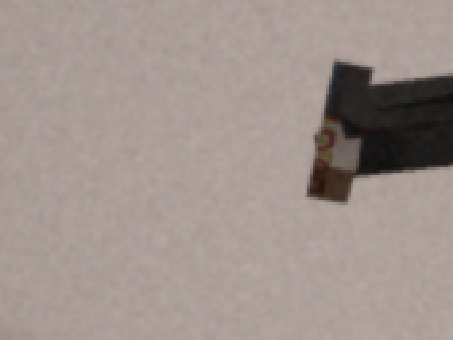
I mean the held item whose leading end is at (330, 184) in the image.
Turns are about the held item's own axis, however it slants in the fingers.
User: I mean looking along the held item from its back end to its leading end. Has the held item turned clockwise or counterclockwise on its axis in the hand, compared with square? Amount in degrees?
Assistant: 8° clockwise
